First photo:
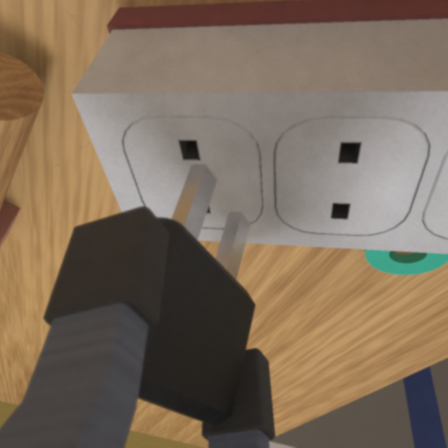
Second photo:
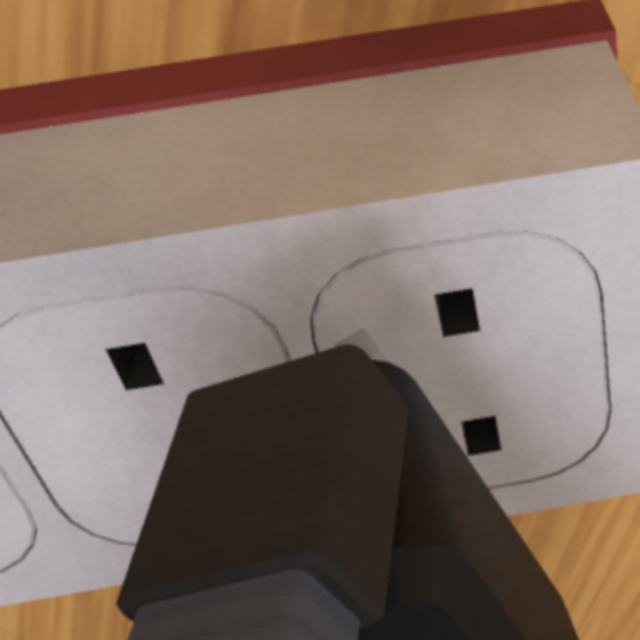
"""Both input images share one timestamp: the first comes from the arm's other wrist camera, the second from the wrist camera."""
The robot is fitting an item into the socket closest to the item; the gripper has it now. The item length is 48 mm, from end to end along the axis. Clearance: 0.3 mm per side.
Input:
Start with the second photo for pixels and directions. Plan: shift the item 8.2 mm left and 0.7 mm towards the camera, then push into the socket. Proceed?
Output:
No. That move goes the wrong way. Tilt the item's rear end 8 deg left and 11 deg away from the camera, pivoting on its tip. Turn it 17 deg clockwise, as seen from its rear end. Shift the item 8.2 mm right and 0.7 mm towards the camera. Then push it straight in.

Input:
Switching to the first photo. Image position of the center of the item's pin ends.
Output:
(223, 195)

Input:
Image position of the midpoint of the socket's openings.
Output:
(195, 179)

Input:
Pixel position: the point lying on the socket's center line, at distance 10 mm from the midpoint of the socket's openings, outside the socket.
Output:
(189, 209)

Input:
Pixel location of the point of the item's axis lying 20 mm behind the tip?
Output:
(201, 268)

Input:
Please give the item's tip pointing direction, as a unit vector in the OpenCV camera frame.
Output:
[0.27, -0.80, 0.54]

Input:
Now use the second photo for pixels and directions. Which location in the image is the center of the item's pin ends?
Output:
(407, 416)

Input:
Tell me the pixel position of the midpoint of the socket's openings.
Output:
(470, 377)

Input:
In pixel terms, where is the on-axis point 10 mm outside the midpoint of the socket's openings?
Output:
(477, 437)

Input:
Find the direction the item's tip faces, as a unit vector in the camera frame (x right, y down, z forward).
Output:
[-0.27, -0.40, 0.88]

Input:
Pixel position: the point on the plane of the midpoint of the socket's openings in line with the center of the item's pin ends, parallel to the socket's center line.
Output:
(405, 388)

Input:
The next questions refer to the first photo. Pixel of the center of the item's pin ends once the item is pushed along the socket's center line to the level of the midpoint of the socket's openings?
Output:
(226, 181)

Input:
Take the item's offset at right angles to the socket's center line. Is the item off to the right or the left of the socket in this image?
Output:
The right

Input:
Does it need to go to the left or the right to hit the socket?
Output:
left
